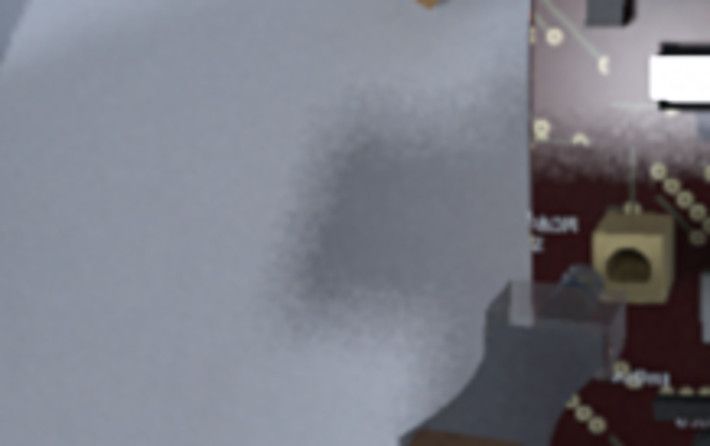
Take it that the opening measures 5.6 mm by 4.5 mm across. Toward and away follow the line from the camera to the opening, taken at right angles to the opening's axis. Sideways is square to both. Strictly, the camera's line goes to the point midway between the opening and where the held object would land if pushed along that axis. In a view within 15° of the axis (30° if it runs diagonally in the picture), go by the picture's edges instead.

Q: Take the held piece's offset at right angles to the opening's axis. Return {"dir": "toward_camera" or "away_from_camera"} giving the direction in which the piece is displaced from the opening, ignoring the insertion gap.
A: {"dir": "away_from_camera"}
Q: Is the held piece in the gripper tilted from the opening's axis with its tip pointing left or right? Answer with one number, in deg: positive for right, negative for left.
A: 0
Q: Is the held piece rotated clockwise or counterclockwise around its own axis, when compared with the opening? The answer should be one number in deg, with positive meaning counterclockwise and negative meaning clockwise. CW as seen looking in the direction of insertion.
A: -3
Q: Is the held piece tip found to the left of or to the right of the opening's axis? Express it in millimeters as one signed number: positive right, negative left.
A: -4
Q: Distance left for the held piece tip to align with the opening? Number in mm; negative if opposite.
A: -4
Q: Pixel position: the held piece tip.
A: (584, 283)
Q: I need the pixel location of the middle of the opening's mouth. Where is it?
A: (628, 269)
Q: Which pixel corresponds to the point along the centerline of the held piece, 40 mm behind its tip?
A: (508, 408)
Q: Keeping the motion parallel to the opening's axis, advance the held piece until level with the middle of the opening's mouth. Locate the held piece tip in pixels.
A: (585, 281)
